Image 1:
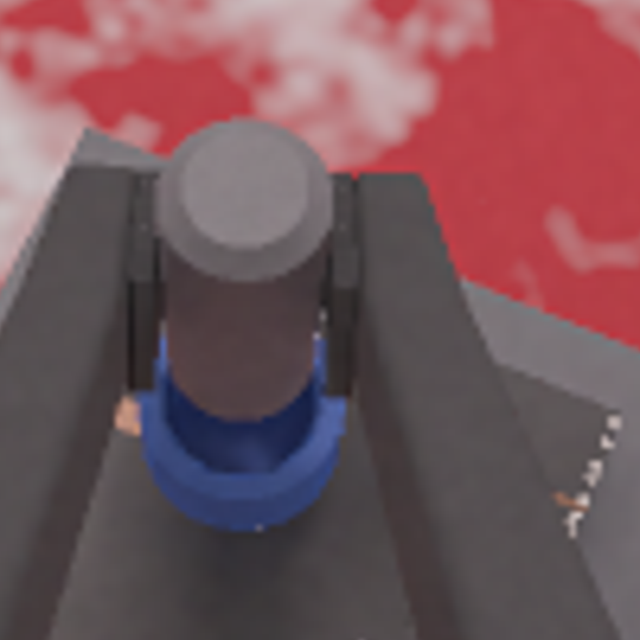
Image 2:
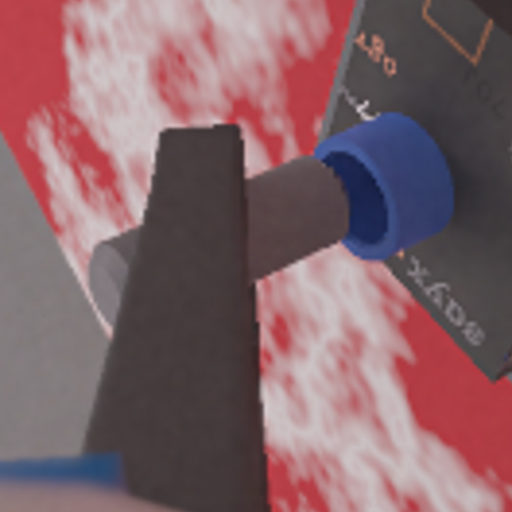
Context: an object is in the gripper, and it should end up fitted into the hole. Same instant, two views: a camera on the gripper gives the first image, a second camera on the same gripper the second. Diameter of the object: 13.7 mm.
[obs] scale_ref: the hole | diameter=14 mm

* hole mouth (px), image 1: (240, 399)
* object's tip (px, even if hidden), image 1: (241, 356)
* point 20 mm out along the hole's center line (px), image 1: (240, 322)
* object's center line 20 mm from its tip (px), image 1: (243, 276)
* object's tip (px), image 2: (329, 194)
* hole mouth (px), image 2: (352, 200)
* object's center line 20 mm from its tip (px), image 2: (217, 245)
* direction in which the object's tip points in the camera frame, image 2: [0.82, -0.36, 0.46]
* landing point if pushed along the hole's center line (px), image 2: (336, 191)
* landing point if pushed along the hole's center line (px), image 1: (241, 361)
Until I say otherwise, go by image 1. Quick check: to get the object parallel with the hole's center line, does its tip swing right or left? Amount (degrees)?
1° right
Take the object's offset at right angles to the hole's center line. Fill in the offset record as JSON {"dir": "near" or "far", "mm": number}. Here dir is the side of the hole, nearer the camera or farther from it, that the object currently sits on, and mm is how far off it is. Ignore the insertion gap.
{"dir": "far", "mm": 3.8}
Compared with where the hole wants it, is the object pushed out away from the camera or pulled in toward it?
Pushed out
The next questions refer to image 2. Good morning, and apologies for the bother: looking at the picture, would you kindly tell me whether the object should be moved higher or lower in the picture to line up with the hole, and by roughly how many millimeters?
Lower, by 2.2 mm
